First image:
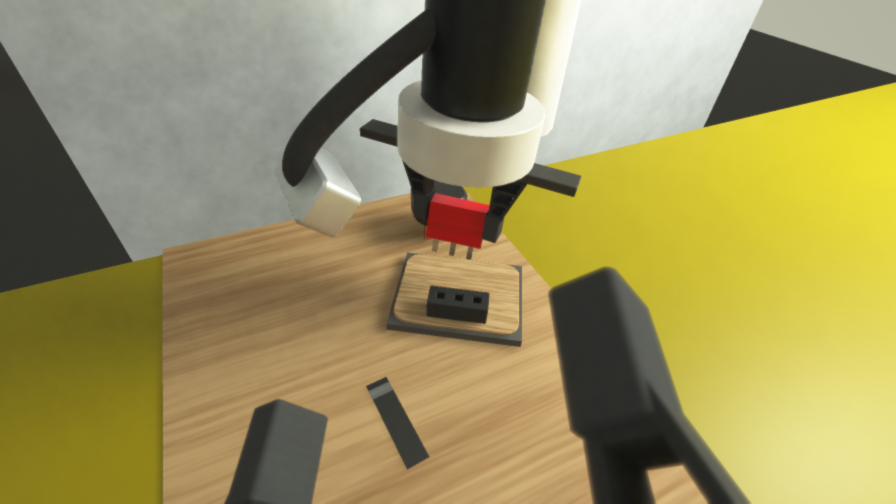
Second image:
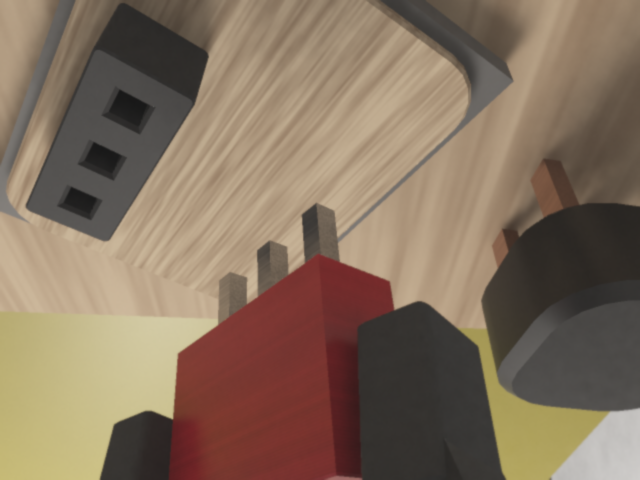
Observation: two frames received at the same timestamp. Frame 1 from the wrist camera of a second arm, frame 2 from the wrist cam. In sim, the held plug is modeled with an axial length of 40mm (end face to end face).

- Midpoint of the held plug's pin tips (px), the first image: [451, 254]
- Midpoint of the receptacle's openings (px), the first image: [458, 297]
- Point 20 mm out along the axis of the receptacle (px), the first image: [460, 275]
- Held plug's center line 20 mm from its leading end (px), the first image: [456, 229]
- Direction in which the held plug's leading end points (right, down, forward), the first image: [-0.14, 0.83, 0.55]
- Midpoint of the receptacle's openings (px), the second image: [102, 160]
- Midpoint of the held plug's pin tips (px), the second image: [272, 248]
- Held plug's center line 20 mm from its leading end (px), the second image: [275, 362]
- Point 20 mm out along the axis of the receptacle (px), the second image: [62, 250]
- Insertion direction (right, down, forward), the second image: [0.02, -0.73, 0.68]
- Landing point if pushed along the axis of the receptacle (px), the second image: [276, 204]
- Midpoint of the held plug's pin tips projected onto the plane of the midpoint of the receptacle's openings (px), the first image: [450, 265]
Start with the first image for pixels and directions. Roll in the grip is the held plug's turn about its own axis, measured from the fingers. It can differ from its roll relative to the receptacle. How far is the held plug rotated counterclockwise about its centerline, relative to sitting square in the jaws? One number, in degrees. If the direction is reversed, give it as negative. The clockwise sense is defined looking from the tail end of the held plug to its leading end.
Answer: 11
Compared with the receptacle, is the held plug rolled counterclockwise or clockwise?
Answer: Clockwise
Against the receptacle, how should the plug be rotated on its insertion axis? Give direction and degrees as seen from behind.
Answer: Anticlockwise 4°
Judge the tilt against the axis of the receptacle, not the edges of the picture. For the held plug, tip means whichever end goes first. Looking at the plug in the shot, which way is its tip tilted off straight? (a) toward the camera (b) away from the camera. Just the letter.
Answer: a
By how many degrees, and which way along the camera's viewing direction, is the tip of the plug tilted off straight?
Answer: 9° toward the camera
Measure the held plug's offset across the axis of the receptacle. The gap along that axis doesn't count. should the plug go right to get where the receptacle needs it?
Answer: yes
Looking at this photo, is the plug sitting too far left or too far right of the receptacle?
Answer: It's sitting too far left.
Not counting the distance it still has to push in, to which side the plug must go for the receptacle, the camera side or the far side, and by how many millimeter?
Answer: To the camera side, 29.4 mm.
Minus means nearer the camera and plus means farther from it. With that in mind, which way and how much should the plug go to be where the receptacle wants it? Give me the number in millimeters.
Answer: -29.4 mm
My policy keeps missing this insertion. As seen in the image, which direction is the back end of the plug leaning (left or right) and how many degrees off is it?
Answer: Right, 5 degrees
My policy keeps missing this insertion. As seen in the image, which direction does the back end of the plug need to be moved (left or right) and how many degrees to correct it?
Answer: Left, 5 degrees
